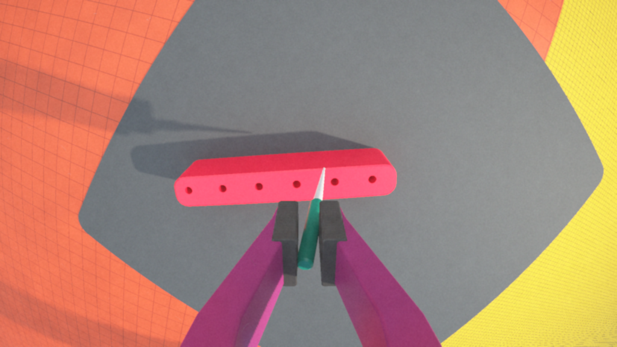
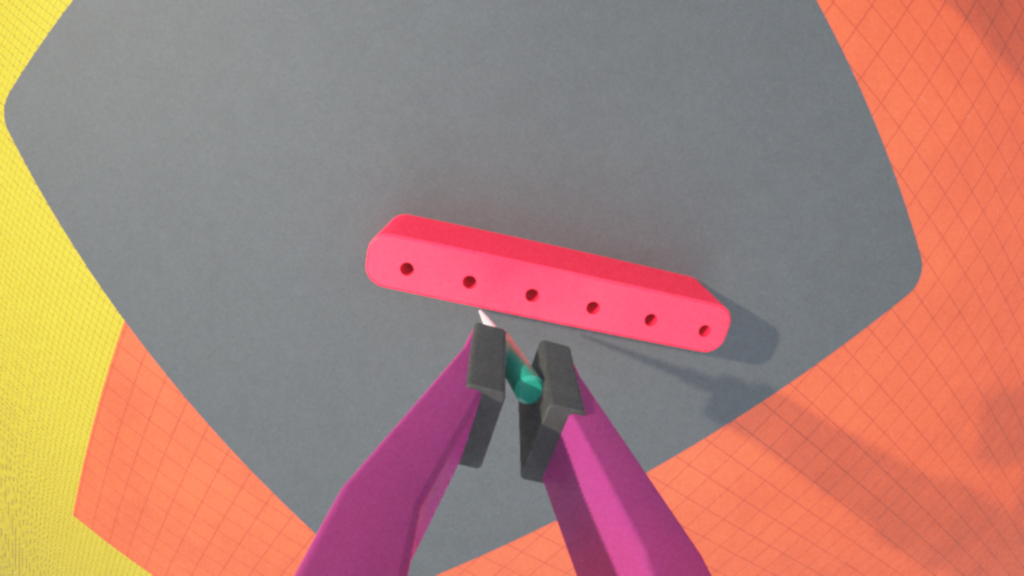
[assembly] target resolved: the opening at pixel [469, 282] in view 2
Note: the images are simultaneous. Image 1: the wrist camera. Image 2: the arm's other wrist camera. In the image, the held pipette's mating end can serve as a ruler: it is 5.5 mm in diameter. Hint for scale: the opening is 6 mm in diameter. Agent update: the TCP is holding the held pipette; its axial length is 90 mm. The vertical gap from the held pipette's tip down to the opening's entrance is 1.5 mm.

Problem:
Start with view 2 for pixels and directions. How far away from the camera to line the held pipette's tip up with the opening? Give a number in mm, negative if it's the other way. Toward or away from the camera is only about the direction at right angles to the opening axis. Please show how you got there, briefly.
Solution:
View 2: tip at x=480, y=311, opening at x=469, y=282
View 1: tip at x=324, y=168, opening at x=334, y=181
Let g be the gap along the axis, d the offset away from view 2's camera, and s the offset to the right in view 2
s ≈ 6.4 mm
In view 2 it looks 11.0 mm out along the axis: 0.32 g + 0.95 d - 0.04 s = 11.0
In view 1 it looks -10.6 mm out along the axis: 0.38 g - 0.92 d - 0.1 s = -10.6
Solving: g = 1.4 mm, d = 11.4 mm
Answer: -11.4

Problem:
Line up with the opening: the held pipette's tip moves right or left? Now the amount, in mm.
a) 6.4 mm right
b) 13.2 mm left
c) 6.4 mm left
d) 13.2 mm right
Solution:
c

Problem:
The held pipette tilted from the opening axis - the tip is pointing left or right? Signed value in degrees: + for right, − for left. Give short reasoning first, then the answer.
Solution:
Tip at x=480, y=311
50 mm back along its center line: x=502, y=346
If it were straight, that would be at x=473, y=365
The difference has a component of 24.9 px right
At about 3.01 px/mm, that's 24.9 / 3.01 = 8.3 mm
Its rear end leans asin(8.3 / 50) = 10° that way, so its tip points left
Answer: -10

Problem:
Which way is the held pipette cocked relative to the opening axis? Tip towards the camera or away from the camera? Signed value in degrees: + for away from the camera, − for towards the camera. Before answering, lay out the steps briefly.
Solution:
Tip at x=480, y=311
50 mm back along its center line: x=502, y=346
If it were straight, that would be at x=473, y=365
The difference has a component of 21.4 px towards the camera
At about 2.71 px/mm, that's 21.4 / 2.71 = 7.9 mm
Its rear end leans asin(7.9 / 50) = 9° that way, so its tip points away from the camera
Answer: 9
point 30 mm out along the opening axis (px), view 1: x=338, y=200
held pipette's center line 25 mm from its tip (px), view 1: x=320, y=188
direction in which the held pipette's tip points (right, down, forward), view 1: [0.15, -0.50, 0.86]
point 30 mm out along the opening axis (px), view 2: x=464, y=308
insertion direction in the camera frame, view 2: [0.00, -0.31, 0.95]
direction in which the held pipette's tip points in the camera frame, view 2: [-0.19, -0.18, 0.96]
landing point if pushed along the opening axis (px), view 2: x=480, y=310
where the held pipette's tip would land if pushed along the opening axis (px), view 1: x=324, y=167

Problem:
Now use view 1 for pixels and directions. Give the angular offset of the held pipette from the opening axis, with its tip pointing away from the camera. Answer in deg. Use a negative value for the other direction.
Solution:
-8

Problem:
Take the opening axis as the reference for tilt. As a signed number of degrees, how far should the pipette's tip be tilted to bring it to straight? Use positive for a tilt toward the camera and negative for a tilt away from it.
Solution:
-8°
